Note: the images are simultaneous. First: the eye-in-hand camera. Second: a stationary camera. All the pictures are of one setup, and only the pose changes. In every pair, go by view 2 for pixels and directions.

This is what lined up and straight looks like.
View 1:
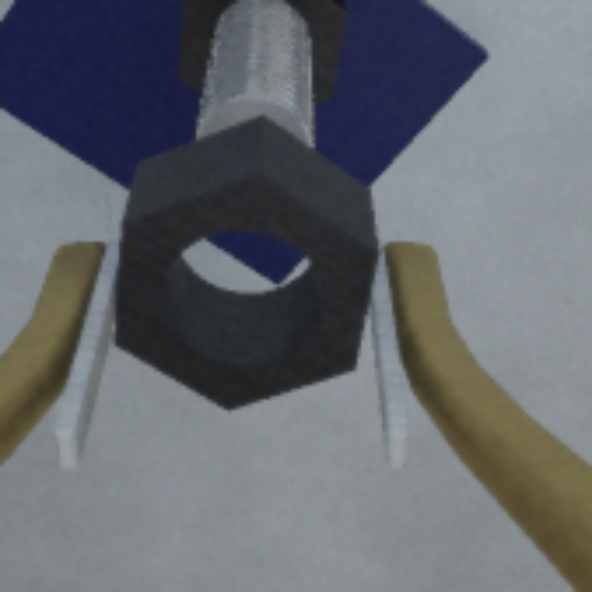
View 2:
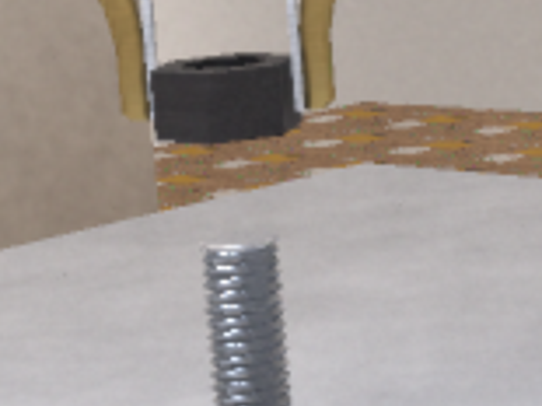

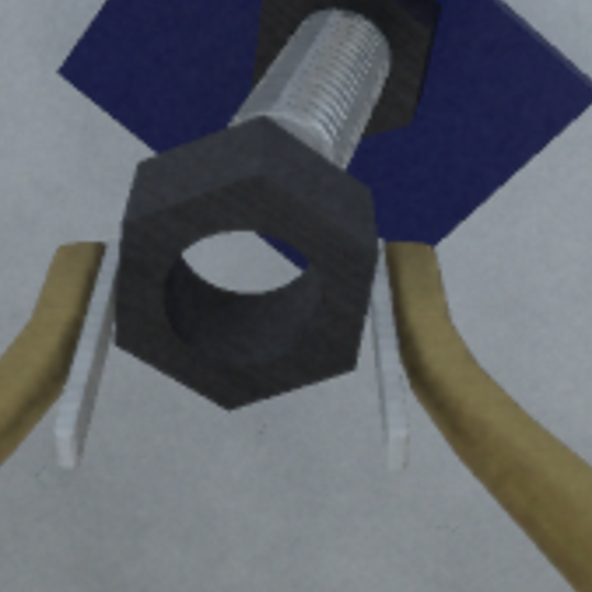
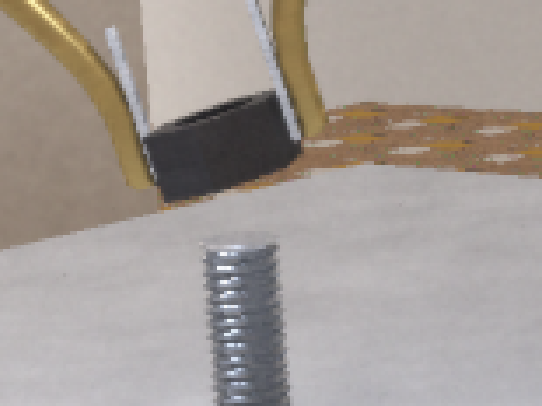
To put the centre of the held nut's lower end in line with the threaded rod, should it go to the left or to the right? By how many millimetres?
0 mm
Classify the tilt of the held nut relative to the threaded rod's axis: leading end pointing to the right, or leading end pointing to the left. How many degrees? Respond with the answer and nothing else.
13.7° right
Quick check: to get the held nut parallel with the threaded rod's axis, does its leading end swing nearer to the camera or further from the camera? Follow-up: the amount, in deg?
2.5° further
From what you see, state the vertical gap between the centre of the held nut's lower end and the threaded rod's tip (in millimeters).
14

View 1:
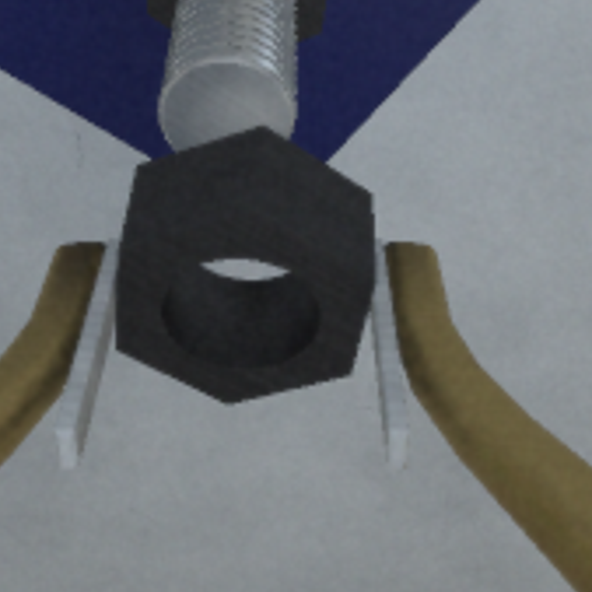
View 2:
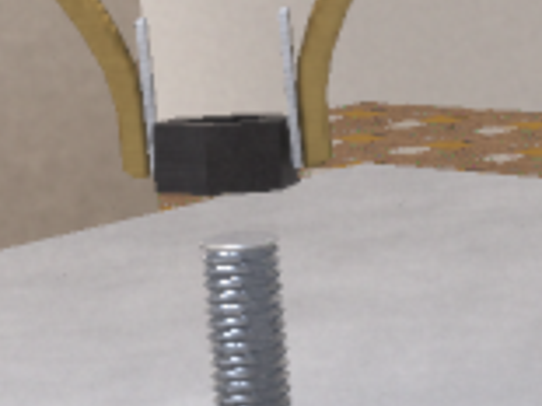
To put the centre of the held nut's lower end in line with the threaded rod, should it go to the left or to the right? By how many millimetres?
2 mm right
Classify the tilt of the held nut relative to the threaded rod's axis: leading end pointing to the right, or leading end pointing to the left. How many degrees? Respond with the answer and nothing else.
2.3° left
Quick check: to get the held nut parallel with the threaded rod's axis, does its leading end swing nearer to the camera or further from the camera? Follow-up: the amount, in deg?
4.1° further
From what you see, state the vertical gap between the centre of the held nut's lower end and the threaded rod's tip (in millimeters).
10

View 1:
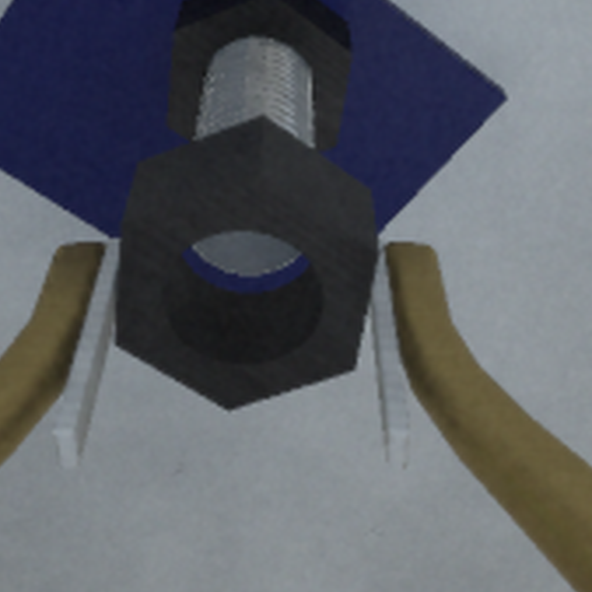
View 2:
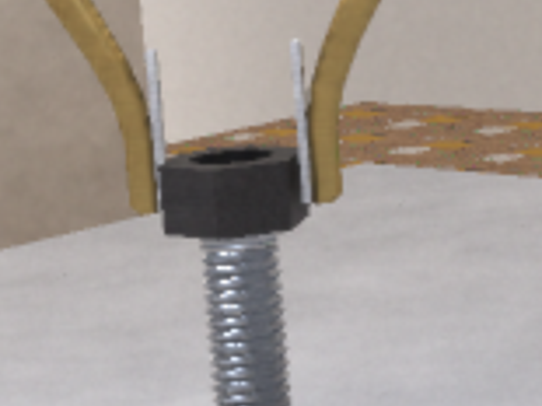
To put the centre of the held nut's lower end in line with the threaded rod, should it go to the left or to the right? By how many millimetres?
0 mm
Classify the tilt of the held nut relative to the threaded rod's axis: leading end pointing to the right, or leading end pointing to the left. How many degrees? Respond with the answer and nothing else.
0.0°
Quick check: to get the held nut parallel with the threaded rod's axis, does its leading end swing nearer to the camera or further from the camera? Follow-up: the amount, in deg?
0.1° further
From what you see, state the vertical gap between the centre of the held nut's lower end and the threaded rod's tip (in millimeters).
3
